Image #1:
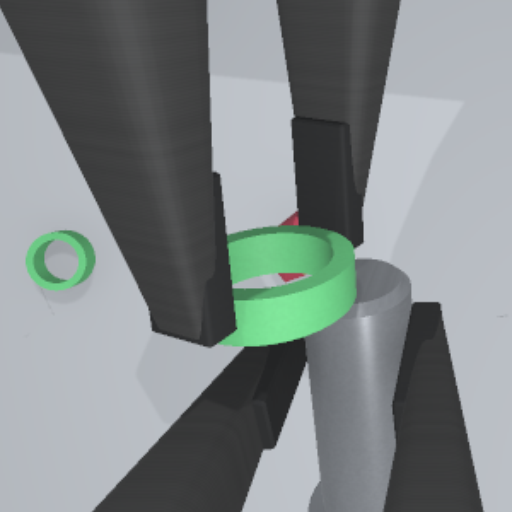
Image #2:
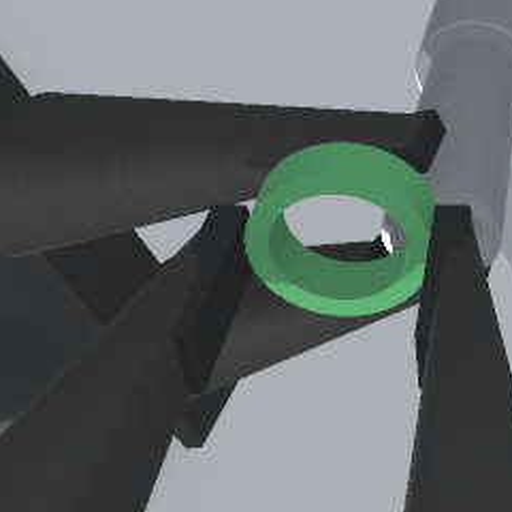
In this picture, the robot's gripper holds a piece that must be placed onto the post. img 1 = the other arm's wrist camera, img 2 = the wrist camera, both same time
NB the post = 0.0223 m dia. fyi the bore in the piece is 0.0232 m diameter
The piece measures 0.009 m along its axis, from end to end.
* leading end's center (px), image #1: (272, 301)
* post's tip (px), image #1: (355, 279)
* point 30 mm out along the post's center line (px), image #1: (345, 141)
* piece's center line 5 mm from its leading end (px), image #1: (270, 277)
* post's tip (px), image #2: (440, 243)
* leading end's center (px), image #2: (349, 213)
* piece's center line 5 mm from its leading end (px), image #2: (344, 233)
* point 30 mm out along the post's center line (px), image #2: (411, 385)
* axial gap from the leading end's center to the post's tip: 2 mm
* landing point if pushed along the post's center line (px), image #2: (352, 205)
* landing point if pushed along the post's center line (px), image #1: (273, 309)

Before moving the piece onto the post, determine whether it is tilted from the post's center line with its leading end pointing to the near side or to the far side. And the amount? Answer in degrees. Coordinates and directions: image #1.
near side, 2.1°

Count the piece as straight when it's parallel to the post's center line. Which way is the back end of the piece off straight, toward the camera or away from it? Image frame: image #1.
Away from the camera, by 2.1°.

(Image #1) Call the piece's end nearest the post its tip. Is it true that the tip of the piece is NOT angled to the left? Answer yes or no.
no

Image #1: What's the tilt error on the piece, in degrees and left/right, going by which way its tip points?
1.6° left

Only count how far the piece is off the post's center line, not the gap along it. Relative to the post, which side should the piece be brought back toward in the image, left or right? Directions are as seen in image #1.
Right

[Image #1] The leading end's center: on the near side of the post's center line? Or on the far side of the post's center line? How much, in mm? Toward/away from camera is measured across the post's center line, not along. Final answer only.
near side, 7 mm

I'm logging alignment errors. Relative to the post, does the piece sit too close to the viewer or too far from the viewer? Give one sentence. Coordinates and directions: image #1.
It sits too close to the viewer.
